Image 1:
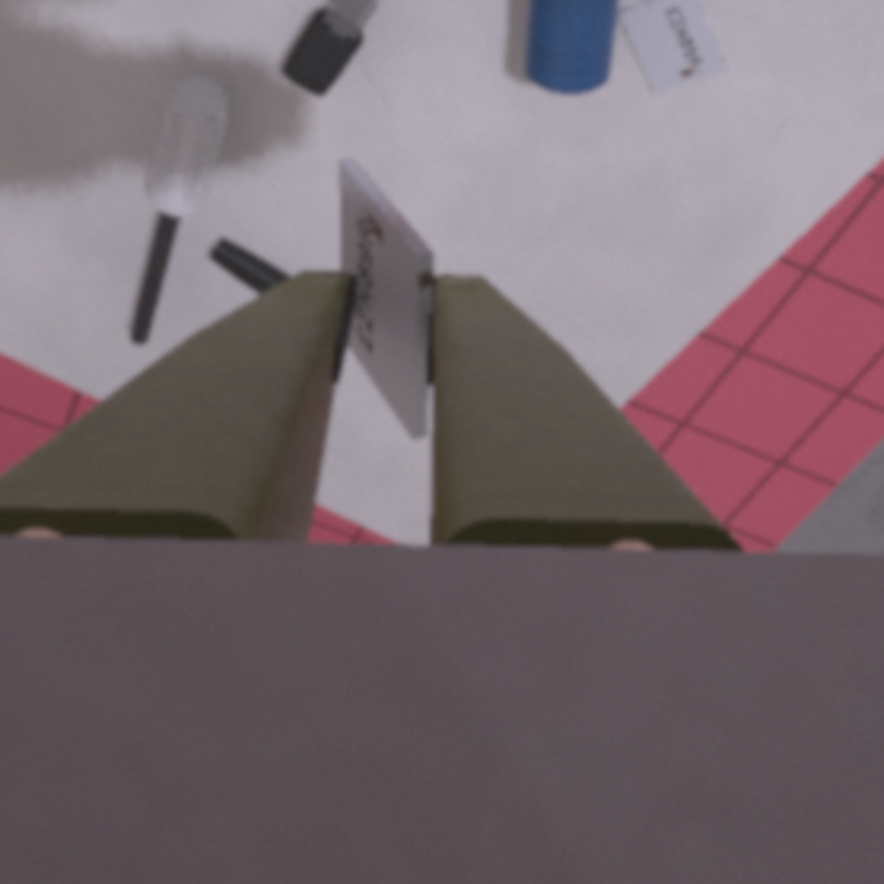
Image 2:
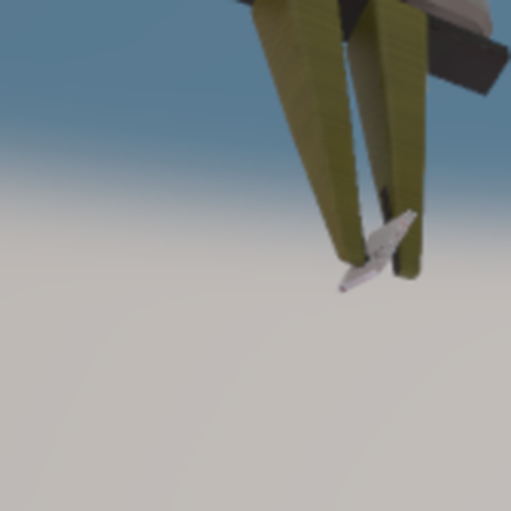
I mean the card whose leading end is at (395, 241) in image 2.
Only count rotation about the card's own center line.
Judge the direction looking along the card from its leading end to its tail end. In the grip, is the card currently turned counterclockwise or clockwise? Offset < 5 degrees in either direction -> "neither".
Clockwise
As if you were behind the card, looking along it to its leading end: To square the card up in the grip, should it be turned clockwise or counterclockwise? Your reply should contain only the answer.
Clockwise
